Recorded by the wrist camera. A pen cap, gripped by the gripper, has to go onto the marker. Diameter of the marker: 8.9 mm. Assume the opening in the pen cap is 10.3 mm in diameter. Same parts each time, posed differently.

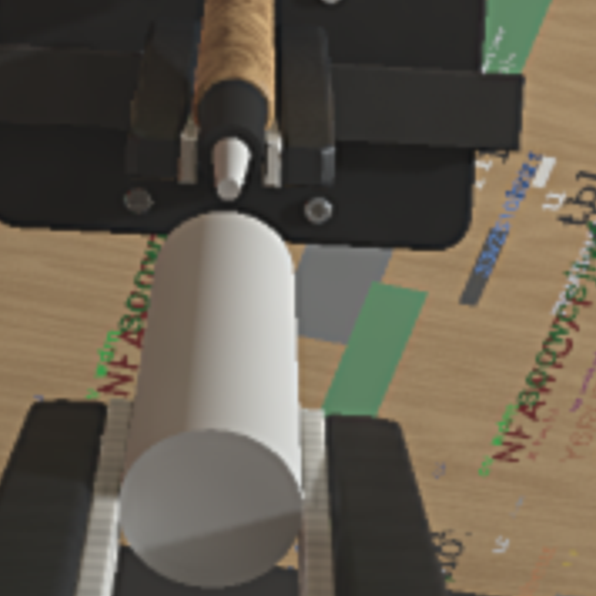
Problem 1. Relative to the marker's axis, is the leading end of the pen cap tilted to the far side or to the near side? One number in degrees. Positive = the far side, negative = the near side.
0

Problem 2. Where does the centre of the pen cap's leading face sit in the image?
(223, 275)

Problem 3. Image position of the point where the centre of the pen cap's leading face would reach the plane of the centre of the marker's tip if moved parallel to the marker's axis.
(228, 189)

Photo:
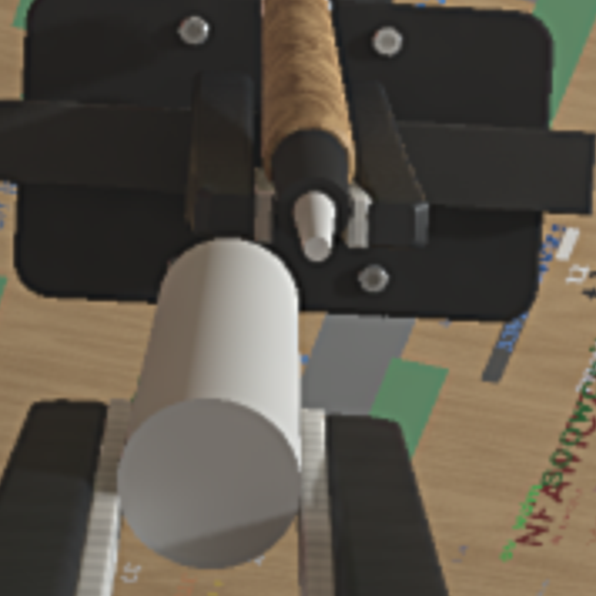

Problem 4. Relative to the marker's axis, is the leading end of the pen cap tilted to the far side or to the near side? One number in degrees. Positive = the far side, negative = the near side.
5

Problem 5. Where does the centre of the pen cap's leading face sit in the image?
(228, 304)

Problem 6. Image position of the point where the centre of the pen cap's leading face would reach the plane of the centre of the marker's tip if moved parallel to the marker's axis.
(228, 300)

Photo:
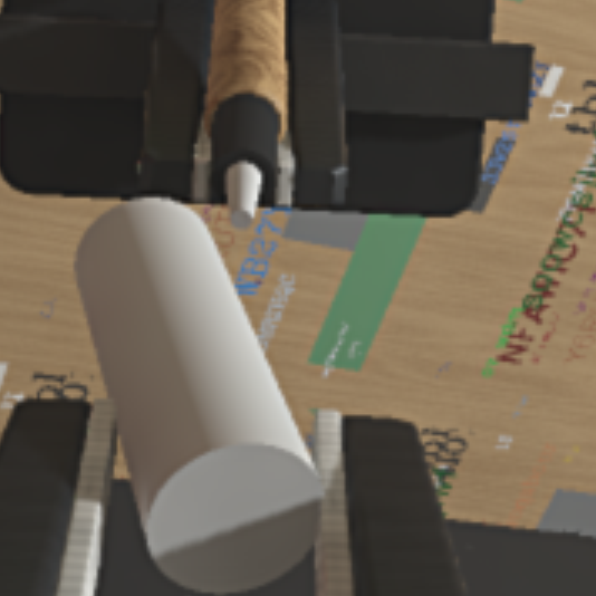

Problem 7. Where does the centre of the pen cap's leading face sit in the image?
(144, 259)

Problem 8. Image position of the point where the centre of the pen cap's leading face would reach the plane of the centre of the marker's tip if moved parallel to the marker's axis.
(160, 152)

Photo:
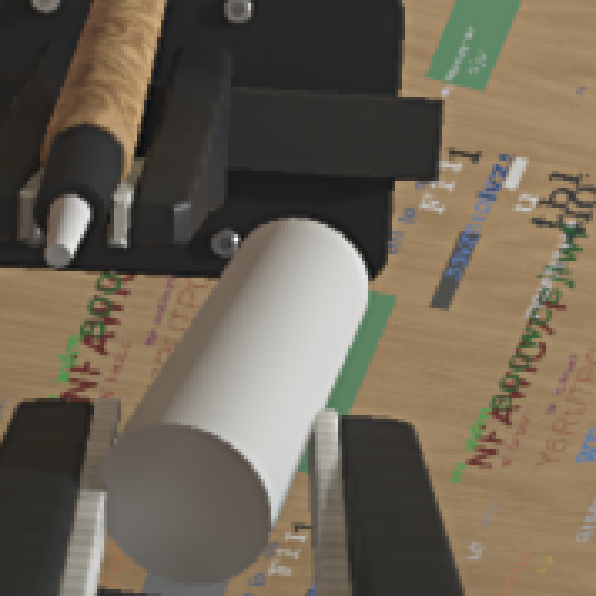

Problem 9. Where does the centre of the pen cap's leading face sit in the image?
(300, 282)

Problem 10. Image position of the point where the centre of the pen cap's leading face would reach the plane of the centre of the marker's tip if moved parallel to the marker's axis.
(299, 263)

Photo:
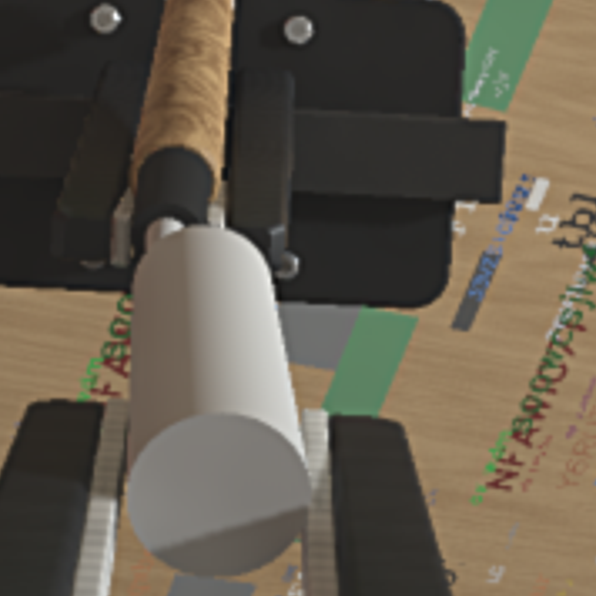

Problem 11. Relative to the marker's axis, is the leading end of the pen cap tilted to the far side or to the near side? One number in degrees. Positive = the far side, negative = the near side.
4

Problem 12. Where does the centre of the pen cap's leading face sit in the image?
(202, 289)

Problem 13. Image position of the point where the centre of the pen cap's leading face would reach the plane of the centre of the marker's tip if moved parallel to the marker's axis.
(202, 286)

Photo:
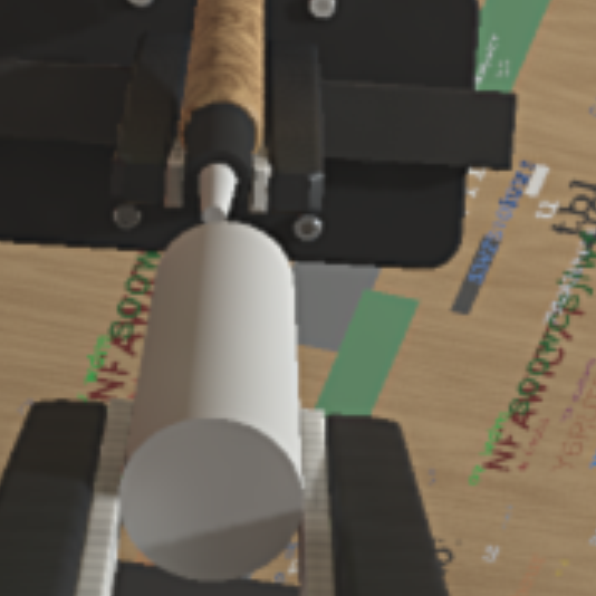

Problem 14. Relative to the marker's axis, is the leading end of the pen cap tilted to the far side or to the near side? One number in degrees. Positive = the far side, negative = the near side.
3

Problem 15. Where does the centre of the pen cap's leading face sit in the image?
(224, 285)

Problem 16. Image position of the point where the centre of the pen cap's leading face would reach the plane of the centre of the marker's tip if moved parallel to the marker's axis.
(228, 211)

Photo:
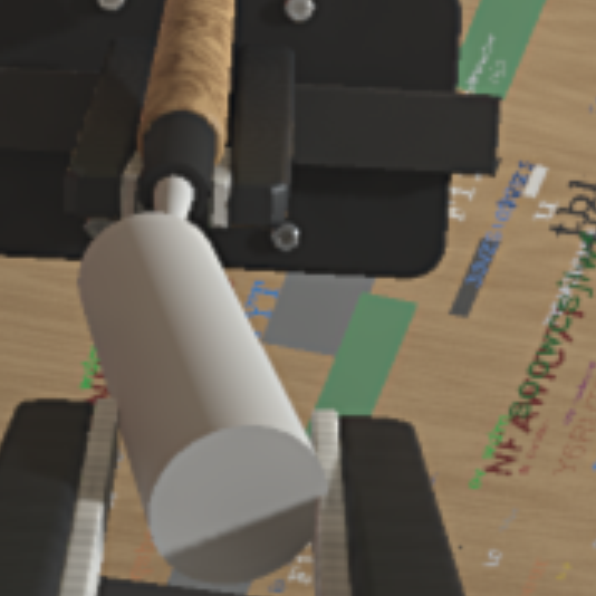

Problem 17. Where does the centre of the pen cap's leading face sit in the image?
(147, 276)

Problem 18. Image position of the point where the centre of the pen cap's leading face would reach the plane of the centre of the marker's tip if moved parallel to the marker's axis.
(154, 231)

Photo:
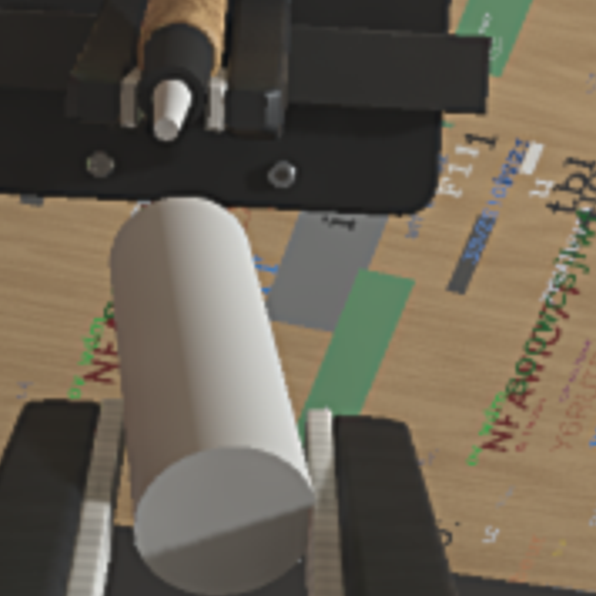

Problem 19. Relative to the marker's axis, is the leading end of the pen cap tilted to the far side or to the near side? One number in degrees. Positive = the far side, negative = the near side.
-3

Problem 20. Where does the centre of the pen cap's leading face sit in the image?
(179, 258)

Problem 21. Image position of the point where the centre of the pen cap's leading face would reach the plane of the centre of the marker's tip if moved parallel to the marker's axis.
(189, 178)
